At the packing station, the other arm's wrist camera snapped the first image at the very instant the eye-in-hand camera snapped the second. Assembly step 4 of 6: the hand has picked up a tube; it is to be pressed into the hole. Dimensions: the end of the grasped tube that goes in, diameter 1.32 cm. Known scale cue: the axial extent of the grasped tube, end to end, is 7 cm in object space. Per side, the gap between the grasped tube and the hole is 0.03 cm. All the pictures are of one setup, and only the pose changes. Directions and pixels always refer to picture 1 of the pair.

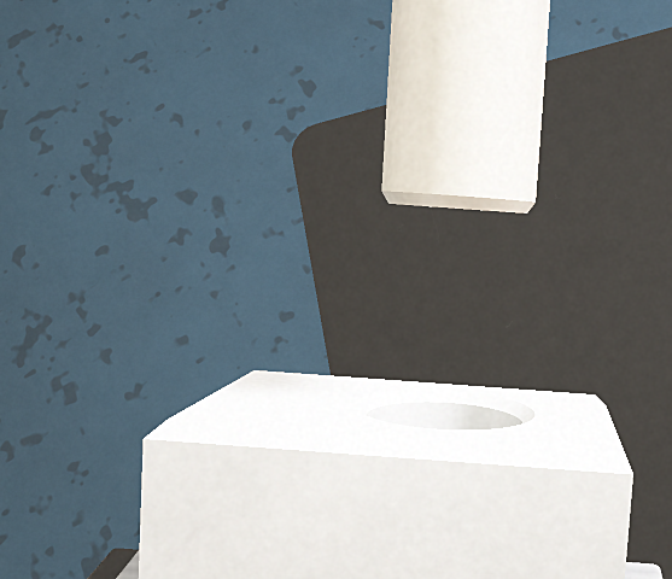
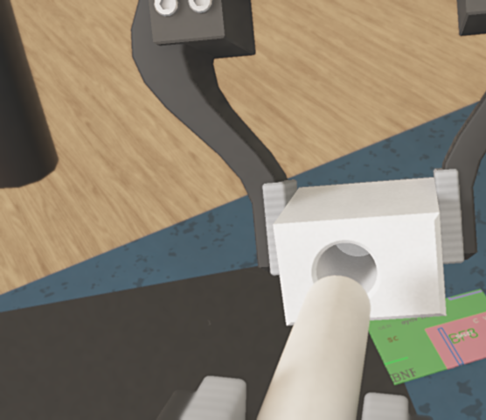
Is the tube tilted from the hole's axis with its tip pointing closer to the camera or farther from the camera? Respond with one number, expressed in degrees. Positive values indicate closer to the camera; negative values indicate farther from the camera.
0
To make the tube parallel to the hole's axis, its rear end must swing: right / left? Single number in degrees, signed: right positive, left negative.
0
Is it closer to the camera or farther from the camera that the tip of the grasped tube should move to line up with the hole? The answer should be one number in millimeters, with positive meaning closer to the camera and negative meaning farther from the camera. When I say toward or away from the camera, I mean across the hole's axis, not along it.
0
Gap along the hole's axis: 18 mm

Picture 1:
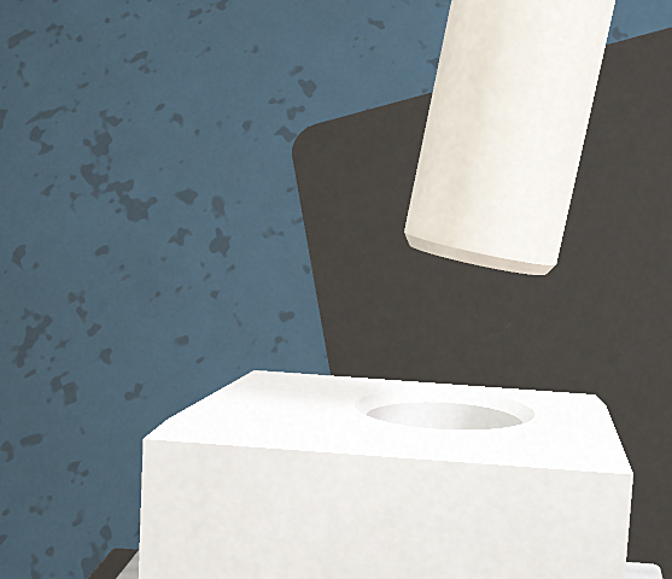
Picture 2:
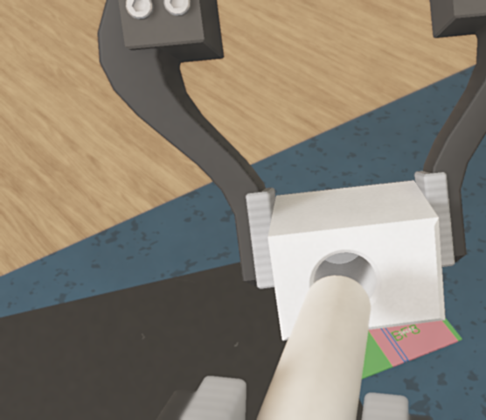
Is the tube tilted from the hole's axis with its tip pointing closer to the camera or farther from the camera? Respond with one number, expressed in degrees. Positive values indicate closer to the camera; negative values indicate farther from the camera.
-2
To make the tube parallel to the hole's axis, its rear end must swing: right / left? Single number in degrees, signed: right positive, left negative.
-8
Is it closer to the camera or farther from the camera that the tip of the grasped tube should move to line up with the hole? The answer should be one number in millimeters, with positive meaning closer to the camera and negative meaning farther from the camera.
-1
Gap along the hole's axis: 13 mm

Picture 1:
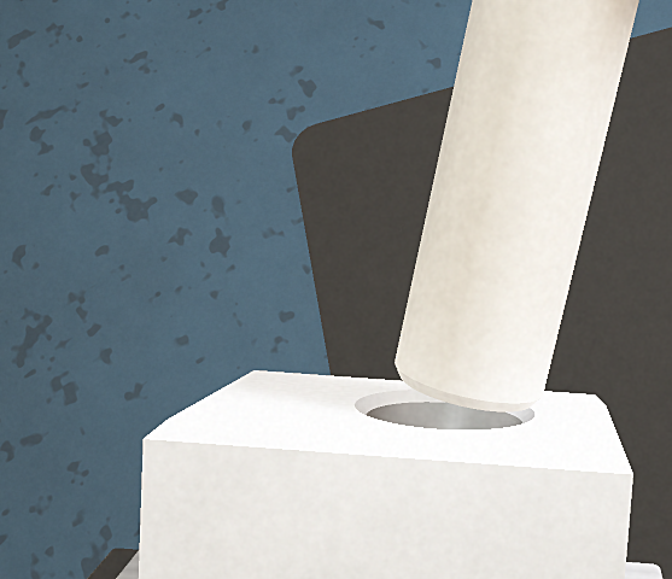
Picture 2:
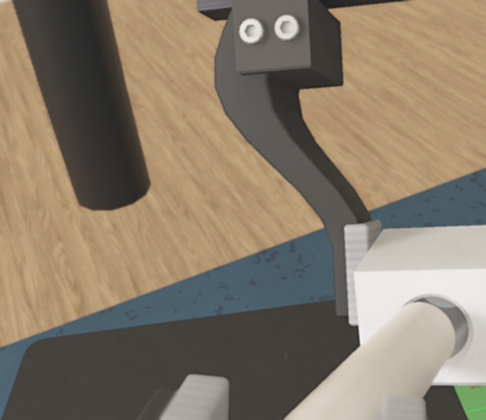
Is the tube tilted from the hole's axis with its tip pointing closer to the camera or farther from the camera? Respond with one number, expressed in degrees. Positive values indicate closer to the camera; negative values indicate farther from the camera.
-5
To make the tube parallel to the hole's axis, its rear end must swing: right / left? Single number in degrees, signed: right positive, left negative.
-9
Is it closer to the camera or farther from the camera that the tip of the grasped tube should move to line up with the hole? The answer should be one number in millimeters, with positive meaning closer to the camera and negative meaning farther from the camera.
0
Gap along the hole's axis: 2 mm

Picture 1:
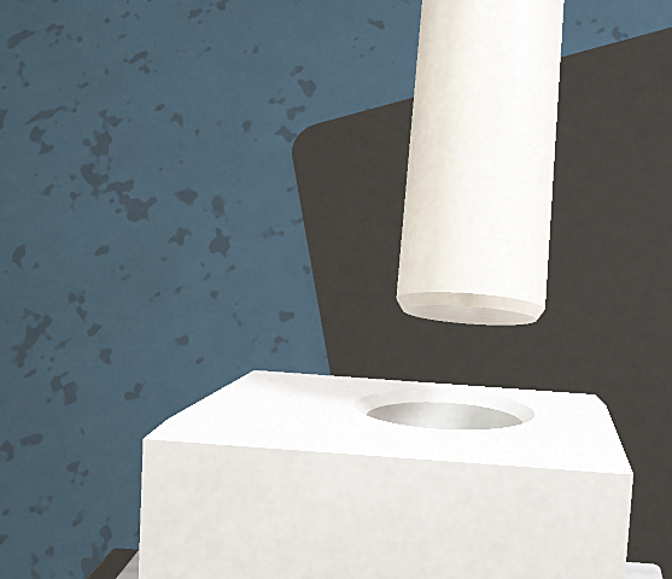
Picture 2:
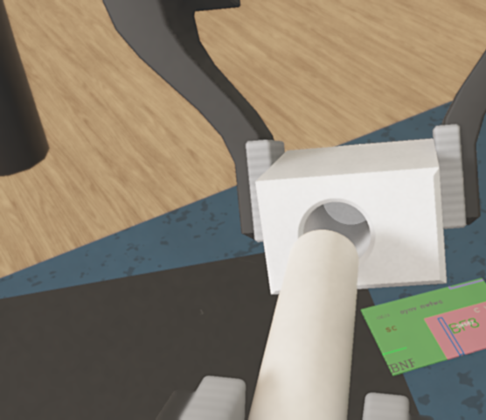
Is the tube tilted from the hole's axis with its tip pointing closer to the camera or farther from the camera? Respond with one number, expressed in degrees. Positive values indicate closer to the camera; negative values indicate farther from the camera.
14
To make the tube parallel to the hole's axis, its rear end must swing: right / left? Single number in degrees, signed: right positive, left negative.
-1
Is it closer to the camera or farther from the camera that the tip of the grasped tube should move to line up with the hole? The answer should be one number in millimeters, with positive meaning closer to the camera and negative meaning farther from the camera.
1
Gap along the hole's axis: 8 mm

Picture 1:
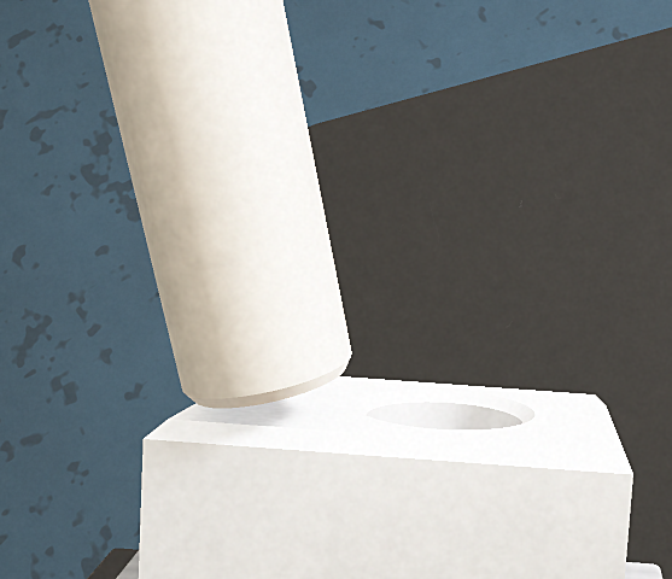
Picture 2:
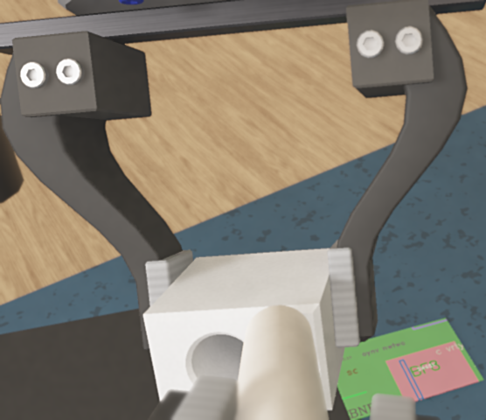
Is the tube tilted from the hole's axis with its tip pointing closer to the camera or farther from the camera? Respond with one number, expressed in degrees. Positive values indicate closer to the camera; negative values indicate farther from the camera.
-6
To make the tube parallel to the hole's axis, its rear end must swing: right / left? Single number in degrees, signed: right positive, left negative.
13
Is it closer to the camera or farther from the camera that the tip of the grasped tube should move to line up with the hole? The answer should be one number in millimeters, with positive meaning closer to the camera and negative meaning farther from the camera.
-5
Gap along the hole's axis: 3 mm

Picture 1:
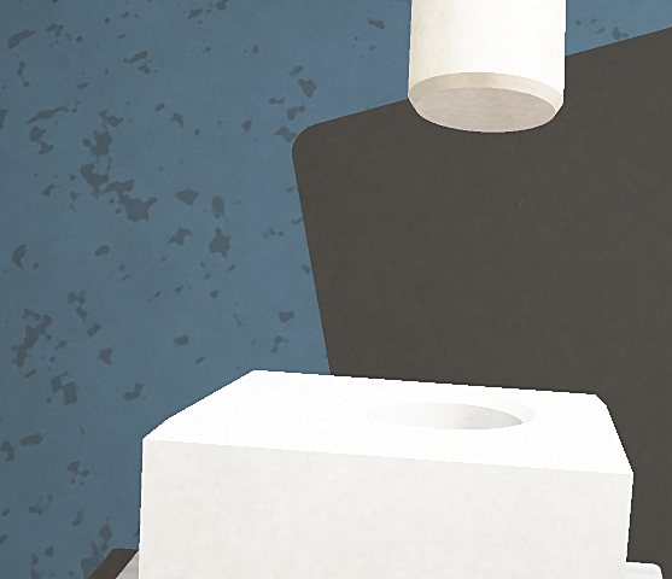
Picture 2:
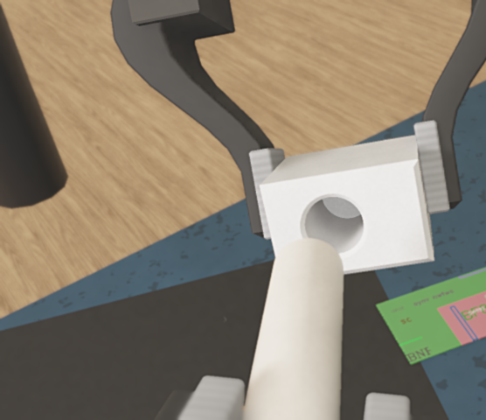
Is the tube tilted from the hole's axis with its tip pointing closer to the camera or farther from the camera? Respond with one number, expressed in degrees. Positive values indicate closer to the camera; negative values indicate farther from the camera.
12
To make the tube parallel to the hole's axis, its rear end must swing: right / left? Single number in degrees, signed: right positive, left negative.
2
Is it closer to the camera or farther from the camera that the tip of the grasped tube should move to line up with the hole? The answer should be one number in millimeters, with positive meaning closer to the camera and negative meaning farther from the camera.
0
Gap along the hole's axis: 26 mm
